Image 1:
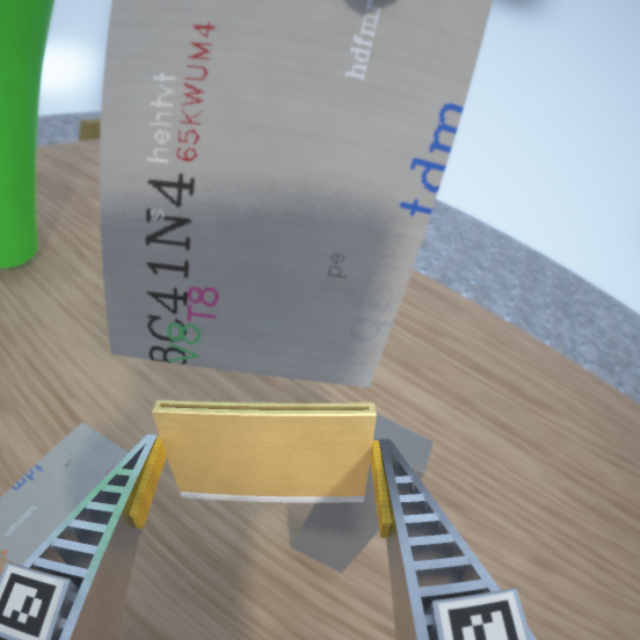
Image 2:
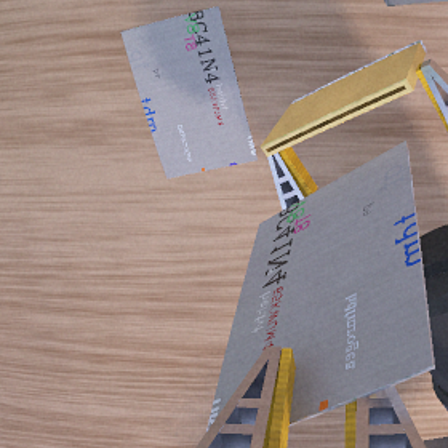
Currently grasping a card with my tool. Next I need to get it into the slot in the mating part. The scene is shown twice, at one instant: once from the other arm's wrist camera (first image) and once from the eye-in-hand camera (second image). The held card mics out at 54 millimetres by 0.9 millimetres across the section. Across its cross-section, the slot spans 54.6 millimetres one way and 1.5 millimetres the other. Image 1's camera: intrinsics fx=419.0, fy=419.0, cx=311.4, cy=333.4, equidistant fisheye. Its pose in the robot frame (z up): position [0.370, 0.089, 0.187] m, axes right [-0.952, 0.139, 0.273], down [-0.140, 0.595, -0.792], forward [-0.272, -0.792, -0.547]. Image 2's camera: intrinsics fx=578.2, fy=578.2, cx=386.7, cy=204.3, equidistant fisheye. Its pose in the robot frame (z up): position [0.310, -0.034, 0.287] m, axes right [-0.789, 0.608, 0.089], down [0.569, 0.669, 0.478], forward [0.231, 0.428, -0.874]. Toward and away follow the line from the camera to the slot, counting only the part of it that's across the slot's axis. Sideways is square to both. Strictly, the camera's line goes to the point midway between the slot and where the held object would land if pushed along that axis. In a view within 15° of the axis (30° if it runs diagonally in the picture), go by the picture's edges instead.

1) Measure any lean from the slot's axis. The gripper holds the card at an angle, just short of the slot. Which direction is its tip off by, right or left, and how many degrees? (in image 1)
Left, 10 degrees
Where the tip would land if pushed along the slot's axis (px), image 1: [249, 441]
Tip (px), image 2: [329, 184]
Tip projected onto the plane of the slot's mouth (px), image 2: [345, 151]
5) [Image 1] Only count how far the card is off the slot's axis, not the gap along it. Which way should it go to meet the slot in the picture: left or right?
Right
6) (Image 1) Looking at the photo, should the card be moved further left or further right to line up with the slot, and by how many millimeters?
Further right, 4 mm
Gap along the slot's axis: 21 mm
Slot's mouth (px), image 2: [331, 120]
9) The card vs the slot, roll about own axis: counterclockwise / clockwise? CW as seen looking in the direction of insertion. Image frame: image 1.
Counterclockwise
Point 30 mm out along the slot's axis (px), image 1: [251, 303]
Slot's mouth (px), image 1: [261, 408]
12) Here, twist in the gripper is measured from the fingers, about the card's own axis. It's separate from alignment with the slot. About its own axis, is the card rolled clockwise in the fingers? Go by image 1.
No
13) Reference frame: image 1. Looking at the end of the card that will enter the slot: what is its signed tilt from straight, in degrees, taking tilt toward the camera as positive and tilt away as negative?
-5°
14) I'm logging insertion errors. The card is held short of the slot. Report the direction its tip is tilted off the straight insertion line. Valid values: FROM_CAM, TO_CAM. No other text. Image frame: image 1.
FROM_CAM
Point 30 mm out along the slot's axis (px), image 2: [305, 167]
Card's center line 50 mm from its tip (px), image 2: [317, 293]
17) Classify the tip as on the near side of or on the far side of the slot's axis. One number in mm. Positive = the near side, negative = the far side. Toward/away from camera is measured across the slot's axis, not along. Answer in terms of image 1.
+11
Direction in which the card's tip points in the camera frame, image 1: [-0.19, 0.80, 0.57]
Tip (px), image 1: [239, 371]
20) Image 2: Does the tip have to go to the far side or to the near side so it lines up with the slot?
Near side
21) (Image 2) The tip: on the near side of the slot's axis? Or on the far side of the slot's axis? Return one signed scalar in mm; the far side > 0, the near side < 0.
+8
